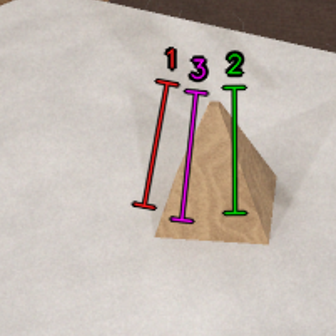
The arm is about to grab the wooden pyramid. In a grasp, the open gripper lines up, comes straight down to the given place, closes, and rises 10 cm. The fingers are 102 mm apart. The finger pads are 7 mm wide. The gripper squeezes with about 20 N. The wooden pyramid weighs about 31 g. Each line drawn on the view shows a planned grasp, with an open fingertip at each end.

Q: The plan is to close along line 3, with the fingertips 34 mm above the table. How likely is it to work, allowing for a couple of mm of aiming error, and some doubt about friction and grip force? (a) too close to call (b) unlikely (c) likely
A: c
